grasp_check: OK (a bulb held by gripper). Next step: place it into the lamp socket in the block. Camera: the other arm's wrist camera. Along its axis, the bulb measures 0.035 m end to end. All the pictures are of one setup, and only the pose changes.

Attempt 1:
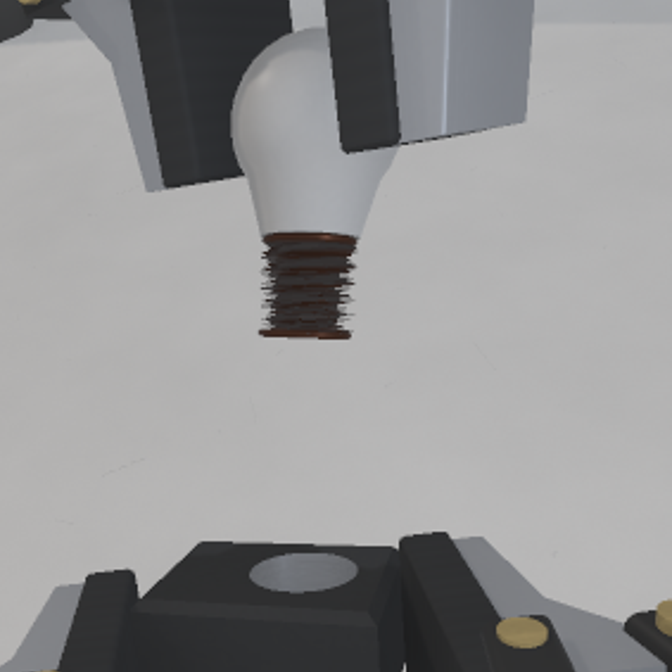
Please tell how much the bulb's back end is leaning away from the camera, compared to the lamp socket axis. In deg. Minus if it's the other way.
+4
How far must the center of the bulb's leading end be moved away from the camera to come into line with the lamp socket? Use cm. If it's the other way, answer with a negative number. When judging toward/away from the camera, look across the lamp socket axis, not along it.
-0.55
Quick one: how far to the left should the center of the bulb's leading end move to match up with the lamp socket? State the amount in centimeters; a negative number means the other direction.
+0.20
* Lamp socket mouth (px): (303, 571)

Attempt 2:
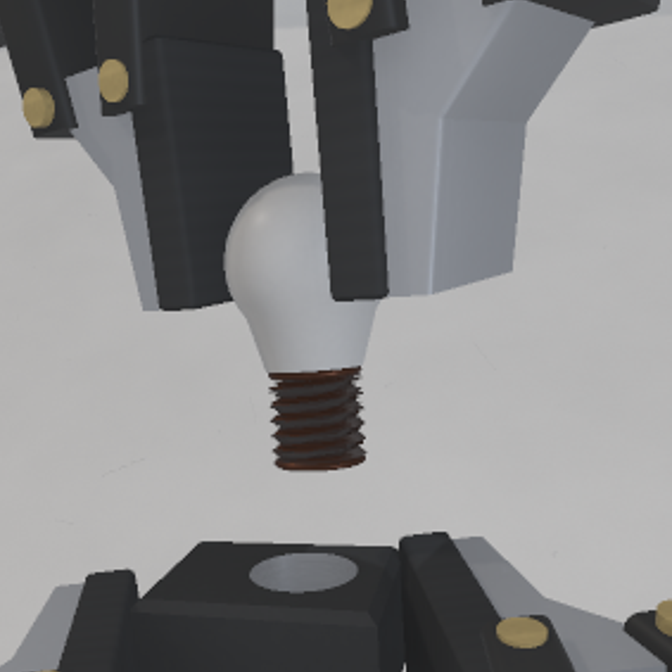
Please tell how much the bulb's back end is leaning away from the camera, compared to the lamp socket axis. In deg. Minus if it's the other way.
+3
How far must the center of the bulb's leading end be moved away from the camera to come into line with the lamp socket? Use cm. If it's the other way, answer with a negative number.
-0.41
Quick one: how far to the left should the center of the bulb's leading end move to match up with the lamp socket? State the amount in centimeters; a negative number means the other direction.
+0.29
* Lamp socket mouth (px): (303, 571)

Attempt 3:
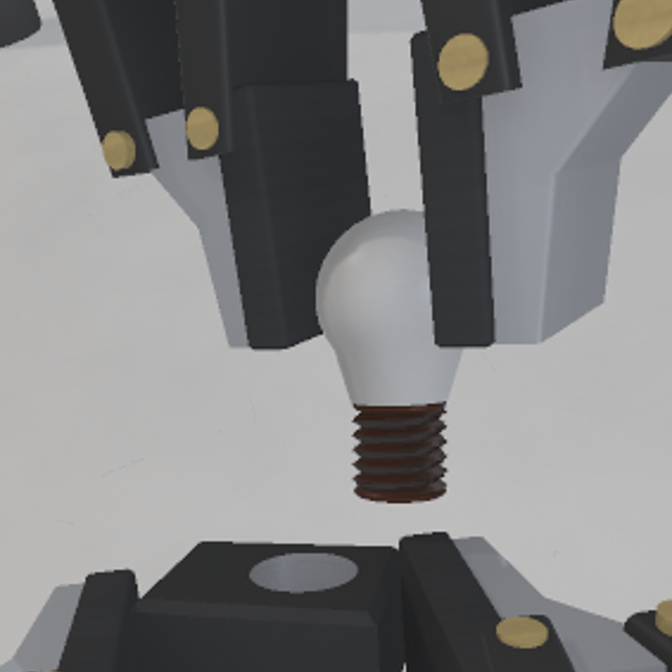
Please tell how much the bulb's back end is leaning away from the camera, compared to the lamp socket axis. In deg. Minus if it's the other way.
+3
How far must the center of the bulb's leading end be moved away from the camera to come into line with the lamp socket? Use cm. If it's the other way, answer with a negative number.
-0.65
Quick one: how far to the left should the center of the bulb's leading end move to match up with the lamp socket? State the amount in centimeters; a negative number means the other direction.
+1.26
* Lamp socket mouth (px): (303, 571)

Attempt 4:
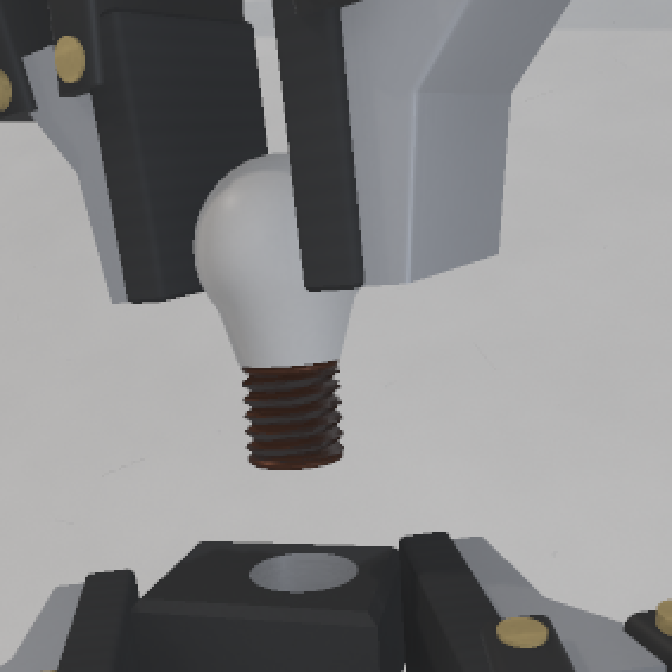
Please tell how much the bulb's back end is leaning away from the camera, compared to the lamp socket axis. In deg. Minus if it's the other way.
0
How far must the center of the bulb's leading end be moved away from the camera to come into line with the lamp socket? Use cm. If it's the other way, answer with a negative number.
0.00
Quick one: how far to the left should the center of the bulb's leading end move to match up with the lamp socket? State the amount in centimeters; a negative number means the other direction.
0.00
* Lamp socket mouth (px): (303, 571)

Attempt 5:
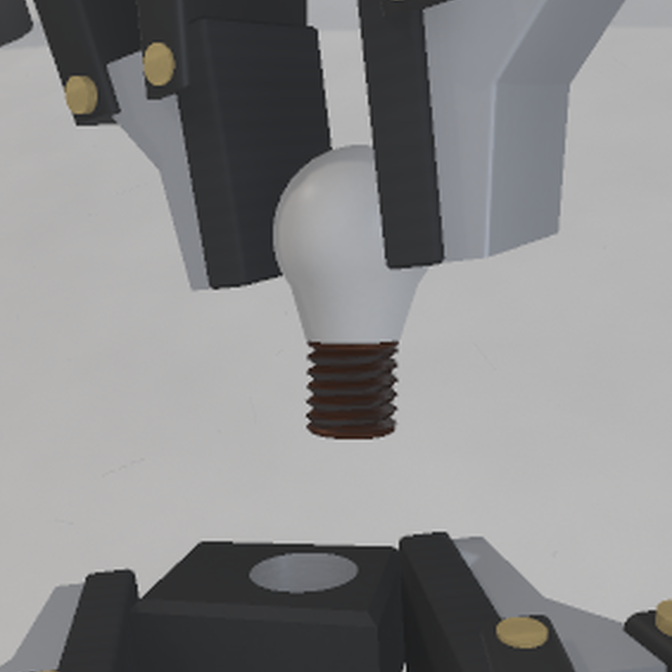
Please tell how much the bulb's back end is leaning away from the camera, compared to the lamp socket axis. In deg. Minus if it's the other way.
-1
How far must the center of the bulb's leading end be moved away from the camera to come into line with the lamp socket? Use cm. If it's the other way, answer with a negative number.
-0.96
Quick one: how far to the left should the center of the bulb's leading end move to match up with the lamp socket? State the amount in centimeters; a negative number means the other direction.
+0.71
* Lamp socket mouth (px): (303, 571)

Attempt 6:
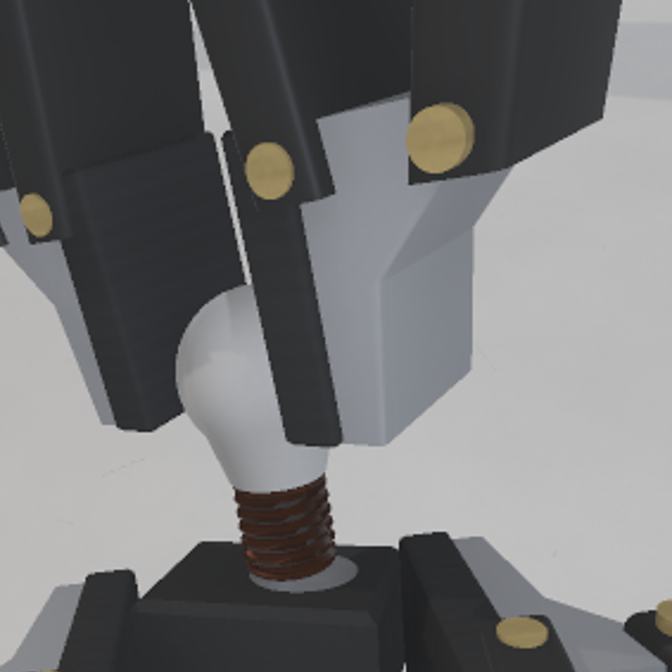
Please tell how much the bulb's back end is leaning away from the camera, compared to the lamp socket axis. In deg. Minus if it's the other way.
-6
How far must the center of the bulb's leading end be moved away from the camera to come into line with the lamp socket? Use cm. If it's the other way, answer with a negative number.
-0.17
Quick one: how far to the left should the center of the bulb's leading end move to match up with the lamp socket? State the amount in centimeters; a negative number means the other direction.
-0.14
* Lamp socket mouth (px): (303, 571)

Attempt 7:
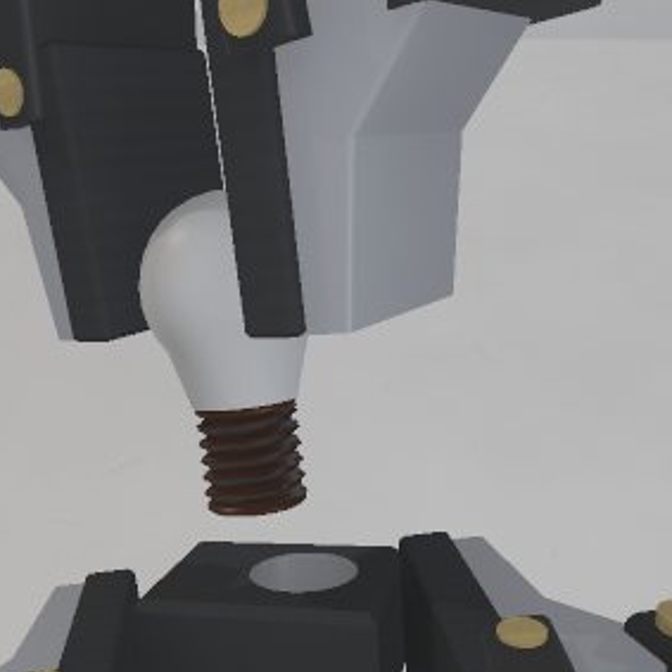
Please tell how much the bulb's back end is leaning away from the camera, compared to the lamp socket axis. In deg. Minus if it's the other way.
+2
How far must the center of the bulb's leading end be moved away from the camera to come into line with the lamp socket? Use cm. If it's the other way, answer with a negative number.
+0.55
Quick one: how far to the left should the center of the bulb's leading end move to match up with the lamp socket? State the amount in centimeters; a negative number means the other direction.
-0.49
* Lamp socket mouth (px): (303, 571)

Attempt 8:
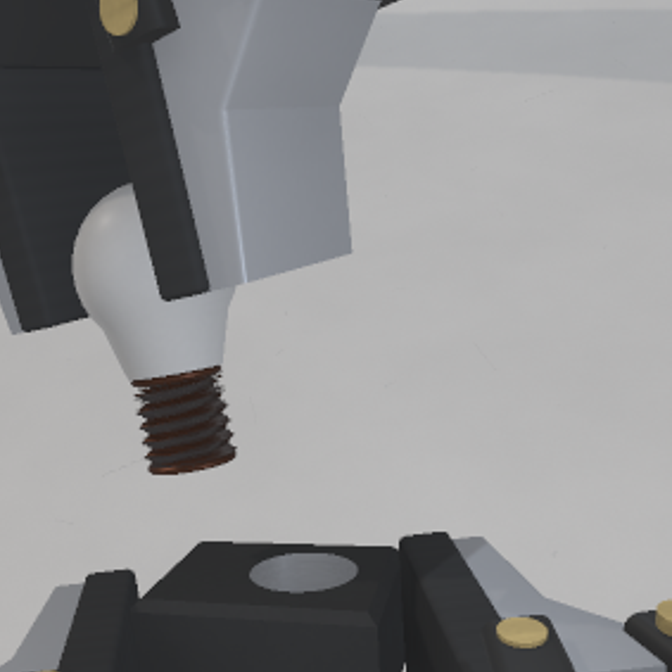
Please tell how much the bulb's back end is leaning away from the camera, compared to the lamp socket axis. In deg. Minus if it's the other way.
+3
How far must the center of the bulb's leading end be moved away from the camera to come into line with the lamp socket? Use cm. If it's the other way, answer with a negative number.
-0.47
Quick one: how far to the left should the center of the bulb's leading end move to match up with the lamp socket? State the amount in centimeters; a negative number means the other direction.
-1.28
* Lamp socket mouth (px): (303, 571)
